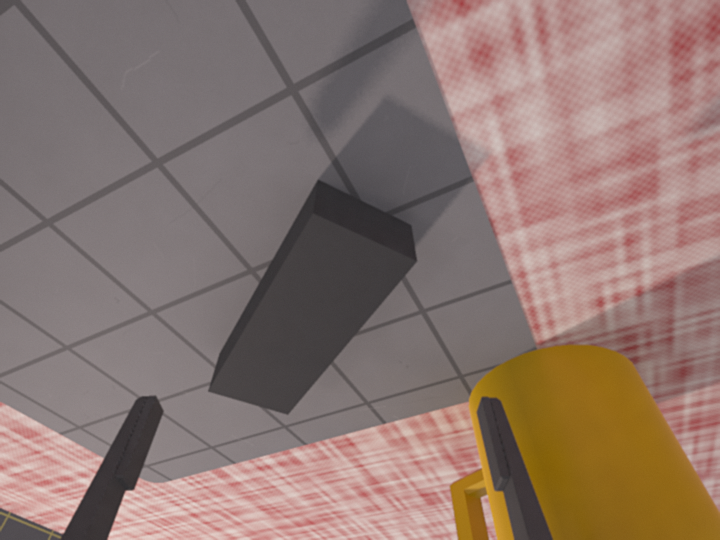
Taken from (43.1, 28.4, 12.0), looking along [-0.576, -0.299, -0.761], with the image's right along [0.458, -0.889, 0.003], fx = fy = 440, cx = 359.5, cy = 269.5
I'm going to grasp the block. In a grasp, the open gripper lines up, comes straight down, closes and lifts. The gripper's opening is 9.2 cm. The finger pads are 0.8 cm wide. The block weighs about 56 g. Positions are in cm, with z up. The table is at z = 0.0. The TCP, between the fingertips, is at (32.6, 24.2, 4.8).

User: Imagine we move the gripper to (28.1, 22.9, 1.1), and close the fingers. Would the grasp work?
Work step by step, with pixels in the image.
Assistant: Open fingertips: (201, 387) and (419, 388)
Their height above the table: 1.1 cm
Way in: clear.
The fingers overlap it by 0.8 cm from their tips.
They meet a corner or a slope.
That's too steep for friction to hold.
Answer: No.
